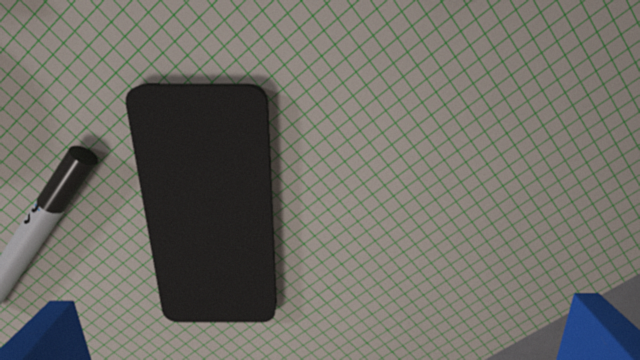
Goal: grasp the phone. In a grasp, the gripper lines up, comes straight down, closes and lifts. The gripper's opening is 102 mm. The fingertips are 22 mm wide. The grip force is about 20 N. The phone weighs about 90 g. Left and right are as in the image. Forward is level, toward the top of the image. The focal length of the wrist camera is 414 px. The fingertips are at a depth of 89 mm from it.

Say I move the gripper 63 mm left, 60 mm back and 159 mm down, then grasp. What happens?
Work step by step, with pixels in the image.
Open fingertips: (137, 226) and (300, 224)
Their height above the table: 3 mm
Way in: clear.
The fingers overlap it by 6 mm from their tips.
Width at the pads: 75 mm
Once gripped, the pads press on it head-on.
Weight: about 90 g
Center of mass: (210, 215), 8 mm horizontally from the middle of where it's gripped
The pads can hold that.
Answer: It's held firmly, and lifts cleanly.

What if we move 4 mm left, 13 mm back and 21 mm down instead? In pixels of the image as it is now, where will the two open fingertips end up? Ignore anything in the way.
(120, 320) and (495, 315)
